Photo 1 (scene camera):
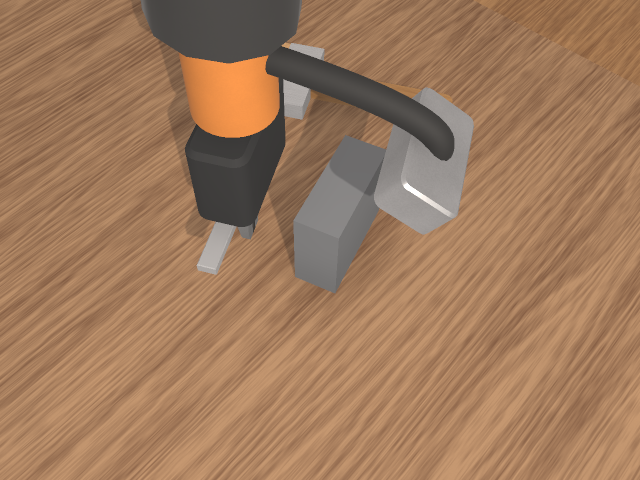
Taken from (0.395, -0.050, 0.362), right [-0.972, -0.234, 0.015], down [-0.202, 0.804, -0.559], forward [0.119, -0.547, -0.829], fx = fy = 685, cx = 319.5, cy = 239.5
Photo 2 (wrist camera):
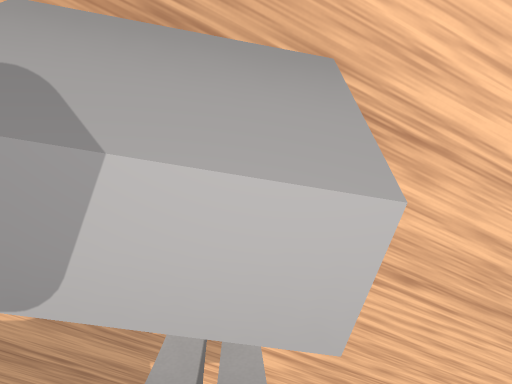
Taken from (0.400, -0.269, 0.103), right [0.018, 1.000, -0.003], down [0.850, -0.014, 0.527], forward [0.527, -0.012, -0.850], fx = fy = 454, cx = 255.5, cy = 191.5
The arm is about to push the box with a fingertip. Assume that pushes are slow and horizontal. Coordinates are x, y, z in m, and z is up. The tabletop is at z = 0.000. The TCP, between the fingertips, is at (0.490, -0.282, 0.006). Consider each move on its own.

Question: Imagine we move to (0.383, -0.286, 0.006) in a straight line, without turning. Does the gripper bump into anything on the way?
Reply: Yes

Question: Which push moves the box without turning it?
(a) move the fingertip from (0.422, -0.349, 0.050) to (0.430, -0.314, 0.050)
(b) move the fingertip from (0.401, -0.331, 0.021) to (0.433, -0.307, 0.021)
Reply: (a)

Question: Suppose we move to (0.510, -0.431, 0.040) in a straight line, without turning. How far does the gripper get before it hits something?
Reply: All the way
